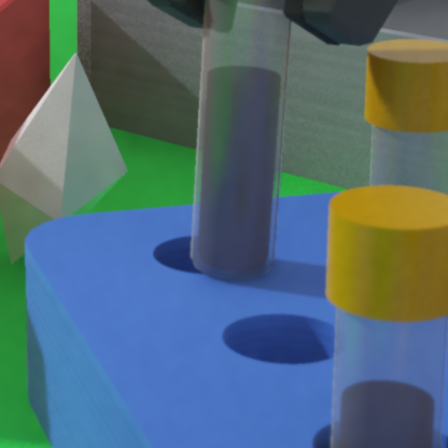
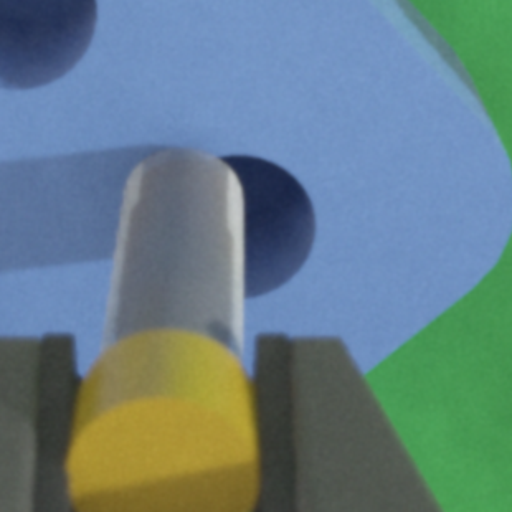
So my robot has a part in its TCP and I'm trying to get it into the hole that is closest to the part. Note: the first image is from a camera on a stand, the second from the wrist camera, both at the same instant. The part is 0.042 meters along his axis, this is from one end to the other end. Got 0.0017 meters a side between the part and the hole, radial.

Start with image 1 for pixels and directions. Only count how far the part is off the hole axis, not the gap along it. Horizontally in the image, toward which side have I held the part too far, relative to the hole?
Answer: The right.

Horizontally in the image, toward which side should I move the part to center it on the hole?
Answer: The left.

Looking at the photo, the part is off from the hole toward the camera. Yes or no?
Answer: Yes

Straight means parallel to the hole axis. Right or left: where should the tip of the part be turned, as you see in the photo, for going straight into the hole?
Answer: right
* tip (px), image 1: (231, 265)
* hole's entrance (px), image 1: (207, 254)
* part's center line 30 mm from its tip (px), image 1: (247, 20)
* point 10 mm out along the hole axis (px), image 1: (209, 176)
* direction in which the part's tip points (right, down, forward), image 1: [-0.02, 0.96, 0.28]
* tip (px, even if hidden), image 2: (183, 197)
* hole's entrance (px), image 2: (236, 228)
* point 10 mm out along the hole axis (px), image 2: (240, 280)
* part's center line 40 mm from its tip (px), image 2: (164, 459)
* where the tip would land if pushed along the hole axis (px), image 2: (183, 196)
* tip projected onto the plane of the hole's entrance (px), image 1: (231, 268)

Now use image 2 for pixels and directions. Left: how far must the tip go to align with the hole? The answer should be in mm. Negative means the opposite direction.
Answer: -4.4

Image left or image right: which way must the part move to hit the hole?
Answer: Image right
